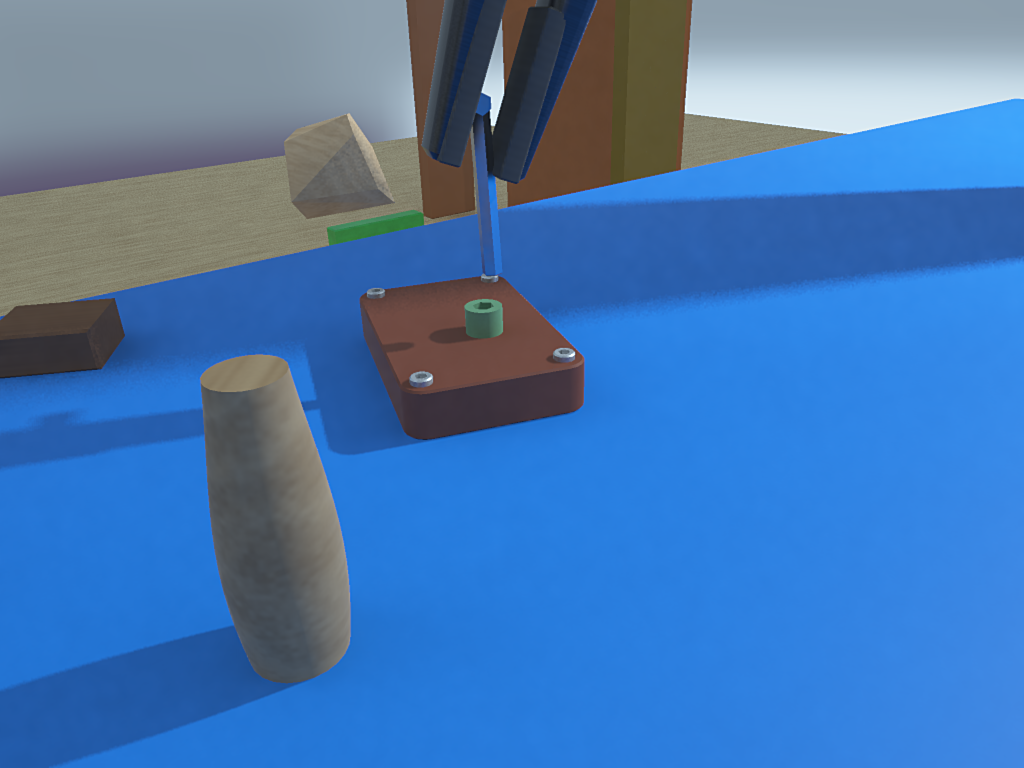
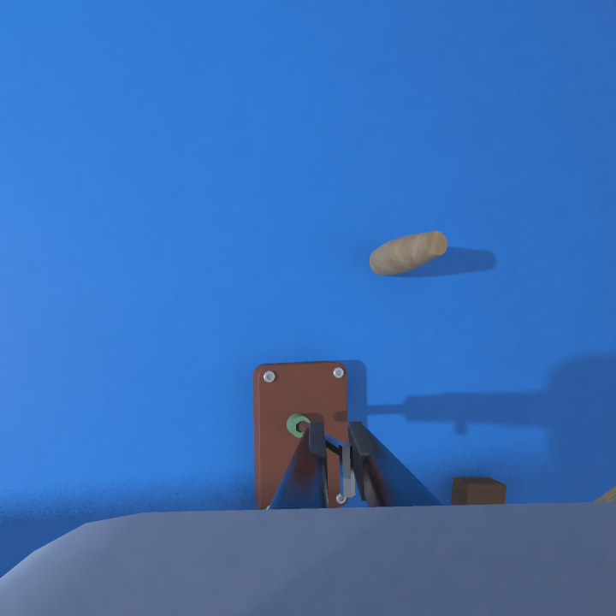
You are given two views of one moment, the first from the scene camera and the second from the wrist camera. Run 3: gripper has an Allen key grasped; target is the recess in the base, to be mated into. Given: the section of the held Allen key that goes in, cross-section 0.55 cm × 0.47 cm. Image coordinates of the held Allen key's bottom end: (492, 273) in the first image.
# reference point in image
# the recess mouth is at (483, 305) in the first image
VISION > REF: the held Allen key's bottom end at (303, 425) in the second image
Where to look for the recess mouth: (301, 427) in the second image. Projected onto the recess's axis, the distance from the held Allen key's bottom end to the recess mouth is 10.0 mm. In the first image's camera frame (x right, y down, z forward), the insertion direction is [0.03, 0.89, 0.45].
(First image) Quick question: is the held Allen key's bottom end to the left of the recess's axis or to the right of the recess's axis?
right
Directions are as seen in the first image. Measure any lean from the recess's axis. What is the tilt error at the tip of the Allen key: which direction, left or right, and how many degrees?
Right, 2°
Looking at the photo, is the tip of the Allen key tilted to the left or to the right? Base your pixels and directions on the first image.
To the right.
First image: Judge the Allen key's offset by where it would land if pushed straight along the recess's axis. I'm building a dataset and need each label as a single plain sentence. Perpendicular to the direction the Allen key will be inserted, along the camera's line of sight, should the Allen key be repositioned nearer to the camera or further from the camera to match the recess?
It should be repositioned further from the camera.
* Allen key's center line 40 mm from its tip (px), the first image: (479, 118)
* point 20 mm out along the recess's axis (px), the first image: (479, 235)
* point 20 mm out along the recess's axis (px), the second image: (315, 437)
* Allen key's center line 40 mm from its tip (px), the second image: (342, 449)
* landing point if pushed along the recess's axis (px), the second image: (296, 421)
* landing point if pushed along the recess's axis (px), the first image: (494, 308)
